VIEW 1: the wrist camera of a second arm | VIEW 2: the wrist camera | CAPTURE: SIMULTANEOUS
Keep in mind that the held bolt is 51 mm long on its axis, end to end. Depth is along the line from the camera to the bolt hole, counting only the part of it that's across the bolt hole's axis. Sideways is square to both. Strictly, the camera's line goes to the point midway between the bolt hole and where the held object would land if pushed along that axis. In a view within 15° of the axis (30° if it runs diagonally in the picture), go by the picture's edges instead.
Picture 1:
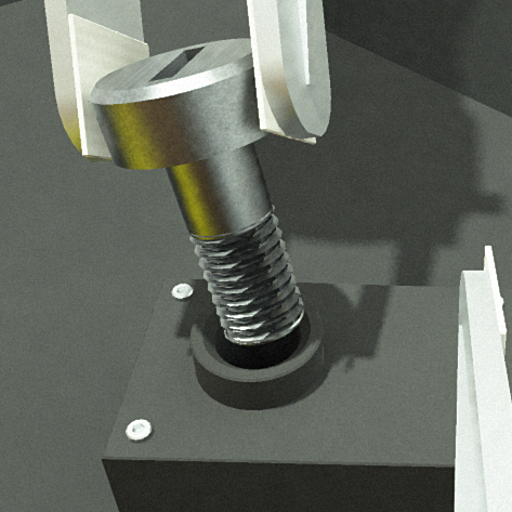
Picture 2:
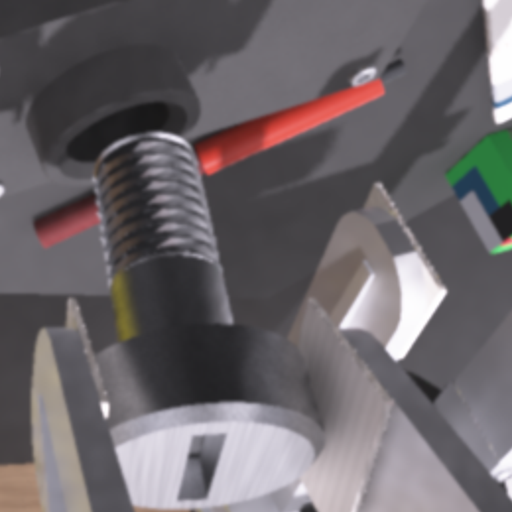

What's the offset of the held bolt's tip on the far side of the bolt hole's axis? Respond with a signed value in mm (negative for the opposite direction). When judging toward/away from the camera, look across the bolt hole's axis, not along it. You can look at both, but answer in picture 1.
-2.2

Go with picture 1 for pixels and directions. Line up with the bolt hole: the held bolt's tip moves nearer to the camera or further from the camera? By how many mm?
Further, 2.2 mm

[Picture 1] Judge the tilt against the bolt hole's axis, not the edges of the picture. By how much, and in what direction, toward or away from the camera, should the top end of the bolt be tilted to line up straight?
16.0° toward the camera

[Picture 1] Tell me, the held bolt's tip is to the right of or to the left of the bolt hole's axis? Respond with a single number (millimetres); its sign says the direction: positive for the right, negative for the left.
1.8

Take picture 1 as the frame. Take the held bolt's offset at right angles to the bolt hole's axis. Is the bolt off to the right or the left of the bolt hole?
It's off to the right.

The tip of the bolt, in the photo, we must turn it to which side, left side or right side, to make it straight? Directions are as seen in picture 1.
left

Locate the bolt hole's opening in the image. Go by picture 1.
[257, 330]

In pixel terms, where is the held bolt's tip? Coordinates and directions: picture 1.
[266, 323]

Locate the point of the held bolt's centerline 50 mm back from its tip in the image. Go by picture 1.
[181, 69]

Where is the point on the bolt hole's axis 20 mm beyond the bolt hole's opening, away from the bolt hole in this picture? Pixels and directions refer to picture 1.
[248, 252]

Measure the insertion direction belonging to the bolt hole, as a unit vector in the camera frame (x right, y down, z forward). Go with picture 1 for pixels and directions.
[-0.05, 0.77, 0.64]

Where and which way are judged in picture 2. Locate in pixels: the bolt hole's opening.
[122, 142]

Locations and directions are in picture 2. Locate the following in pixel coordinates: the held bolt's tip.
[142, 163]

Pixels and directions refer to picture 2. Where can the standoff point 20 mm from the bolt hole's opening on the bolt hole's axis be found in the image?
[170, 254]

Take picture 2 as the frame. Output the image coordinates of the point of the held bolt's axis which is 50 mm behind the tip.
[198, 460]

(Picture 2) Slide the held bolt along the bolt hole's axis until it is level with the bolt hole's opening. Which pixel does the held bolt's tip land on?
[134, 144]

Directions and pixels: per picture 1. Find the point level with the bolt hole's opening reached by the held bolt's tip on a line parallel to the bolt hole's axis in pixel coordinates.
[267, 336]
